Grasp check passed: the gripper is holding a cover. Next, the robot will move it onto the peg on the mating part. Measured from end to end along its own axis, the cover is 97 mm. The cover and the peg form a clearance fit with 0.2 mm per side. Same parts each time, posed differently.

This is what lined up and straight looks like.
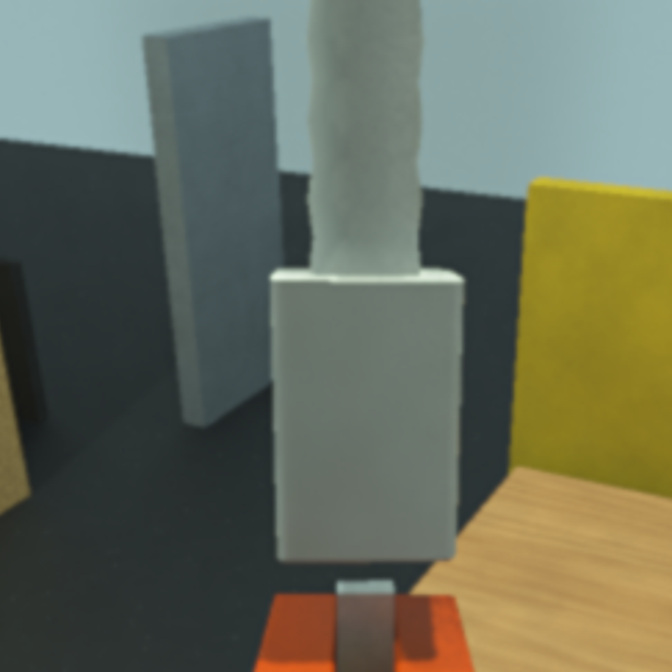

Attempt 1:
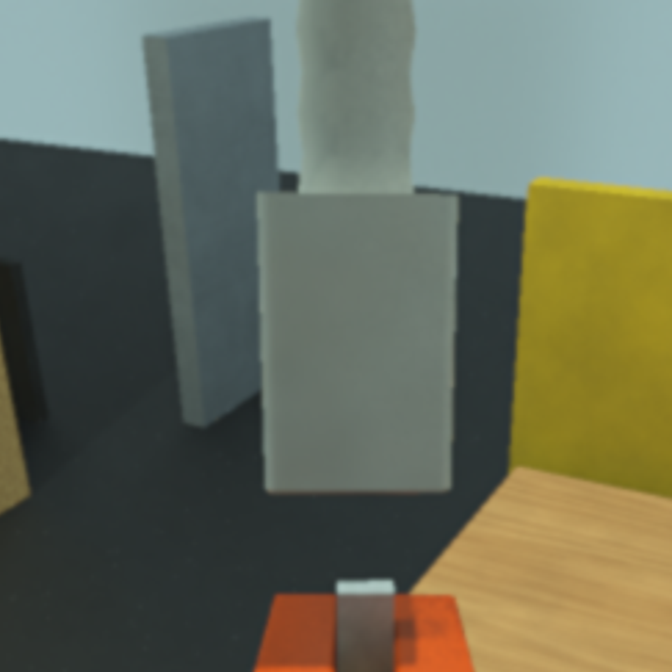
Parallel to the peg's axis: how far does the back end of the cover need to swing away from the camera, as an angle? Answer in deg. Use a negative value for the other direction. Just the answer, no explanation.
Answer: 0
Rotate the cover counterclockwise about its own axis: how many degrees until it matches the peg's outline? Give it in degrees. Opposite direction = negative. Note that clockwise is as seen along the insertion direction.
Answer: 0
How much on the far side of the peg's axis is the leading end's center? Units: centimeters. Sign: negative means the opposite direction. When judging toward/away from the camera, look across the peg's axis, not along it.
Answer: -0.15
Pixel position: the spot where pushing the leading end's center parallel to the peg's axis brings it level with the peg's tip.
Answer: (357, 592)
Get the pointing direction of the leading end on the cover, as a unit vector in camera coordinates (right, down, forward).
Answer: [-0.01, 0.95, 0.31]

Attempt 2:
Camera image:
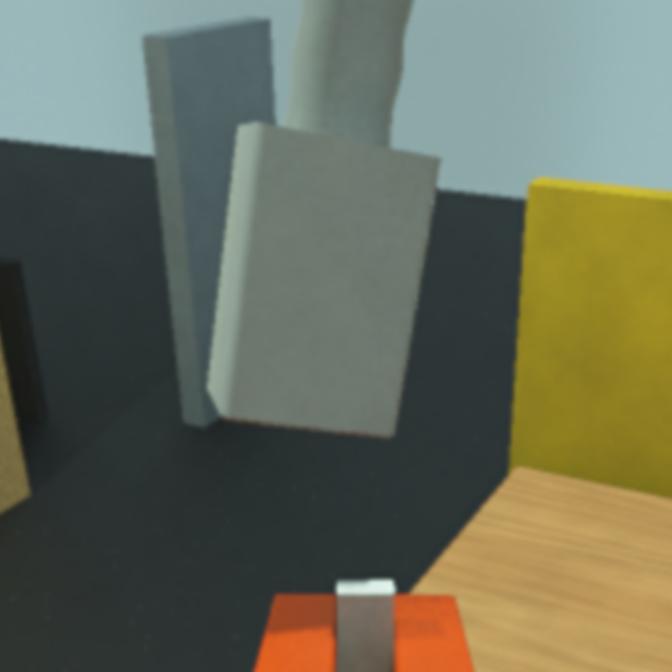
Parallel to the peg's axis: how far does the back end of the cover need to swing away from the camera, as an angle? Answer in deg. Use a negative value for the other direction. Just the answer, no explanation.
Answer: 0
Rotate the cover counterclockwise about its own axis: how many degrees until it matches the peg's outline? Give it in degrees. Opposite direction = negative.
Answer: -11
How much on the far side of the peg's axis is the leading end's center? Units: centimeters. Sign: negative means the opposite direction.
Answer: +0.39
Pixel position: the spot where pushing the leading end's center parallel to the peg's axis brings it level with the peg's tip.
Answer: (300, 574)
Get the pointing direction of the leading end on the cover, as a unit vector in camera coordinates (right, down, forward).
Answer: [-0.17, 0.94, 0.30]

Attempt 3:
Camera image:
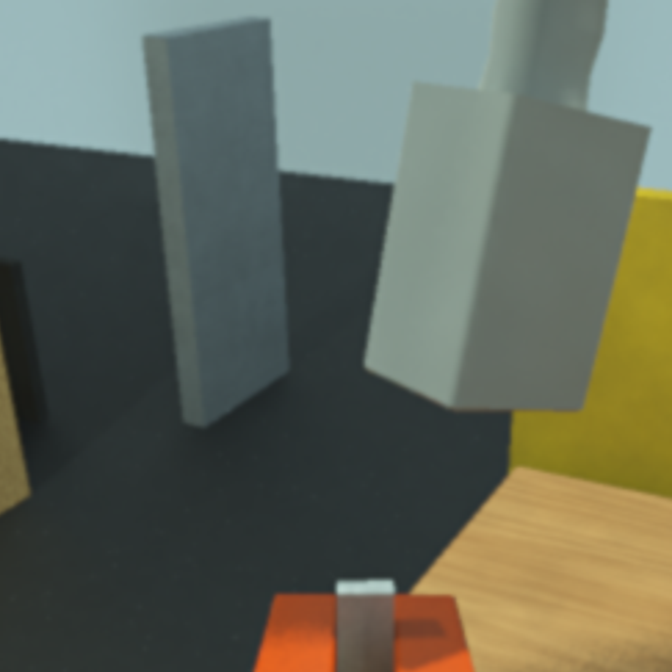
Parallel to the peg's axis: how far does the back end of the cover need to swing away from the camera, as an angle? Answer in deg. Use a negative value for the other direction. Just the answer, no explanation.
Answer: +3
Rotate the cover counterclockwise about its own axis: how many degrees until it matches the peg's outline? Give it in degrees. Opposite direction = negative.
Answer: -33
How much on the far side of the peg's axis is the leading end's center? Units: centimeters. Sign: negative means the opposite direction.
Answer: +0.06
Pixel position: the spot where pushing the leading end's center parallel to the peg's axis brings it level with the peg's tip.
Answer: (466, 586)
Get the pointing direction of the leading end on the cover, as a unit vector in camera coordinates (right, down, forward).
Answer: [-0.18, 0.92, 0.35]

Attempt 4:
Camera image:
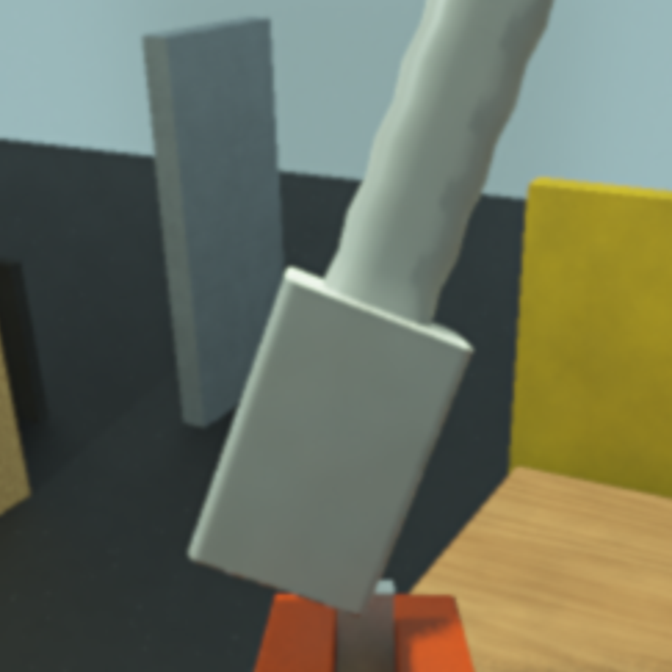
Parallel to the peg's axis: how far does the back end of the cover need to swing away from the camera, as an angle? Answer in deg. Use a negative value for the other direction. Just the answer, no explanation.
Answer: 0
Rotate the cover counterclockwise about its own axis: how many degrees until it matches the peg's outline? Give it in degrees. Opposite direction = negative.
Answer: -1
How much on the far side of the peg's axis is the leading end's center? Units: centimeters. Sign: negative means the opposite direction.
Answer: -0.49
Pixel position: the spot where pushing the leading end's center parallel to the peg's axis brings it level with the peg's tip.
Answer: (280, 606)
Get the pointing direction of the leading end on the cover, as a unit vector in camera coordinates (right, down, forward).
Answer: [-0.36, 0.89, 0.26]

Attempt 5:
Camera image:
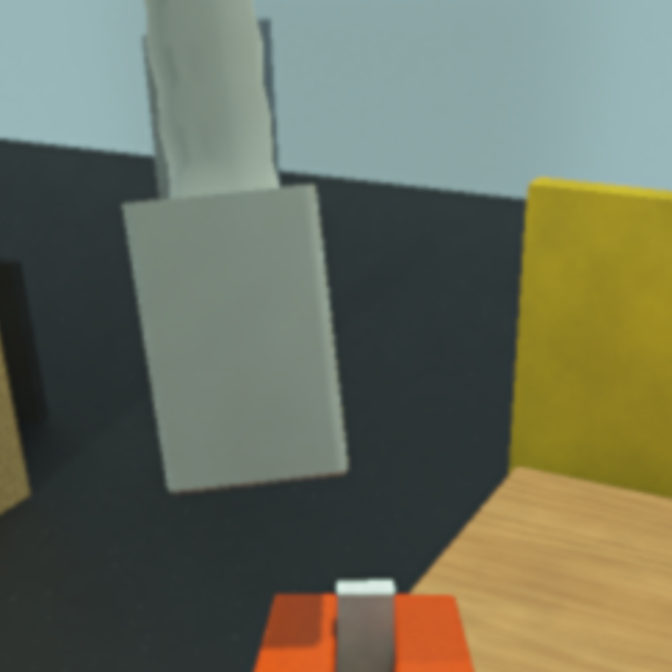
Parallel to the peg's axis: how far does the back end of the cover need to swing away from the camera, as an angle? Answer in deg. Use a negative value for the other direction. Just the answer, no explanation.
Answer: -4
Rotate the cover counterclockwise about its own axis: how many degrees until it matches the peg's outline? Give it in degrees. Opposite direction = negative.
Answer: 0
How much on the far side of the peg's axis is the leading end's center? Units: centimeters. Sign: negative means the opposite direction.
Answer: +0.19
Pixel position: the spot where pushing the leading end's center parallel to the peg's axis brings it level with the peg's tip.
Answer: (266, 582)
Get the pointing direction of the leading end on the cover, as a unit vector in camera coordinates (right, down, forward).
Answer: [0.10, 0.96, 0.25]

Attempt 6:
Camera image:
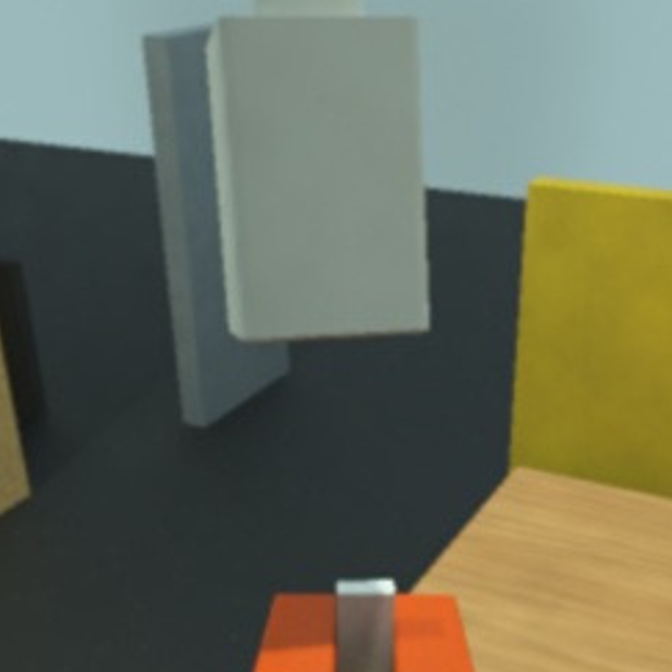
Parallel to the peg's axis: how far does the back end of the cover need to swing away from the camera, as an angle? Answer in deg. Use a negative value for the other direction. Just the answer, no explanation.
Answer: -3
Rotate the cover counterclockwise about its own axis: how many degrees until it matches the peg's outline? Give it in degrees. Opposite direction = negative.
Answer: -10
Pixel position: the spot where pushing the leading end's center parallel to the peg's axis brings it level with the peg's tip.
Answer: (328, 587)
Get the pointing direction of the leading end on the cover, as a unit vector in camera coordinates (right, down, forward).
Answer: [0.04, 0.96, 0.27]

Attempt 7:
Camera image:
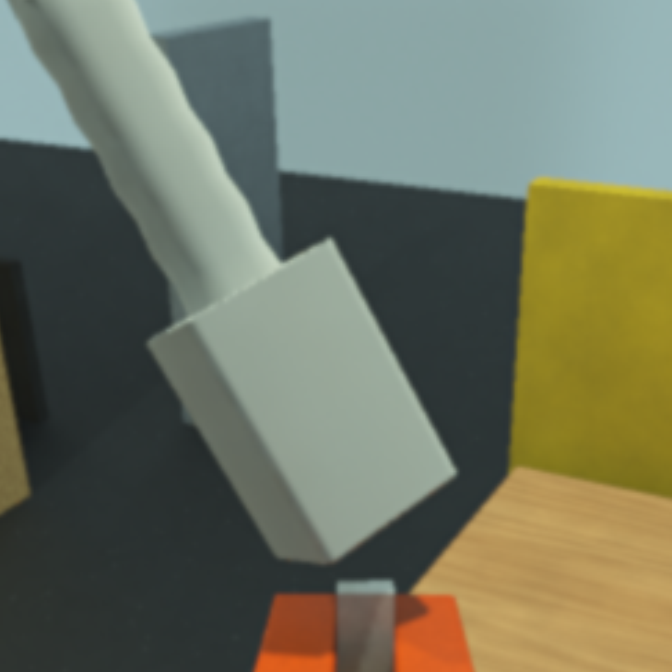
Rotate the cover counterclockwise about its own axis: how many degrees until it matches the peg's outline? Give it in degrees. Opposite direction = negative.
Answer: -28
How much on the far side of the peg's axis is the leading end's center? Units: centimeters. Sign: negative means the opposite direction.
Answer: +0.35
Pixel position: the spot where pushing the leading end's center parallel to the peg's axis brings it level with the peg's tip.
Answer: (365, 575)
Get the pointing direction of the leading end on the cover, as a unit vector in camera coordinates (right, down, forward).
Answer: [0.47, 0.83, 0.28]
